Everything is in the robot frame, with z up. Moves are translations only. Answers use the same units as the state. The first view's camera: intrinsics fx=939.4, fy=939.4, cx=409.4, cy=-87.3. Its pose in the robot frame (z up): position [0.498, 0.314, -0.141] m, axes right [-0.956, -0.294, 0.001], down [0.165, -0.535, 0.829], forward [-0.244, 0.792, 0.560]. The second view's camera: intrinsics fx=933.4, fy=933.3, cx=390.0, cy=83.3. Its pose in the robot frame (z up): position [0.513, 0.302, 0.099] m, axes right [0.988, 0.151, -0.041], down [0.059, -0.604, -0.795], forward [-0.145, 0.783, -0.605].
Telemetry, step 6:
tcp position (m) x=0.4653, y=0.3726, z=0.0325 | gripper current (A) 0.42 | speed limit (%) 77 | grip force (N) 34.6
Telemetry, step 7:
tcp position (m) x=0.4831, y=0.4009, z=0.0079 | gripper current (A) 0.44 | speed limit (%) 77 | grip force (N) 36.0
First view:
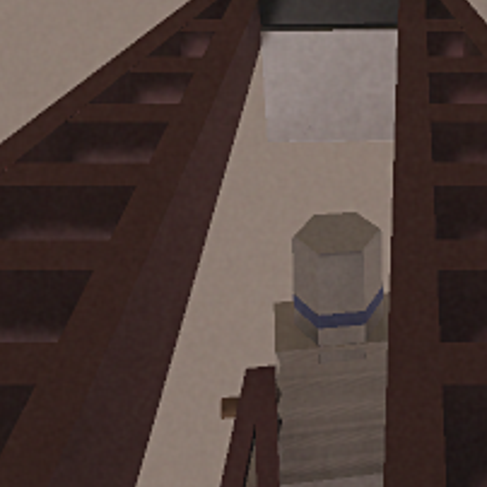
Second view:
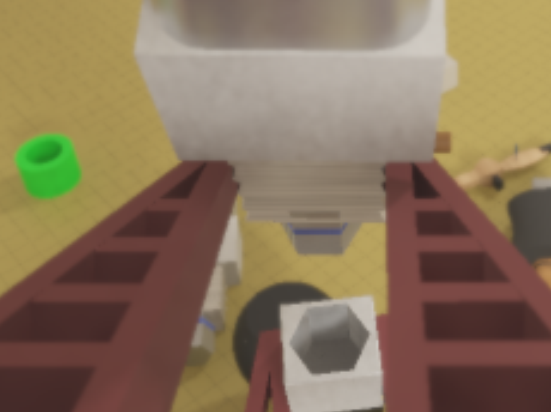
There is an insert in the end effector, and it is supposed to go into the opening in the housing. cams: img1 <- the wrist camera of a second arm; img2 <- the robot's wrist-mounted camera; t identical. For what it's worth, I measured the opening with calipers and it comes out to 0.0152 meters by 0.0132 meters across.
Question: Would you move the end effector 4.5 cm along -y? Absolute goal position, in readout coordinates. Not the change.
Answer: x=0.4831, y=0.3559, z=0.0079

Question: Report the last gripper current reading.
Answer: 0.44 A
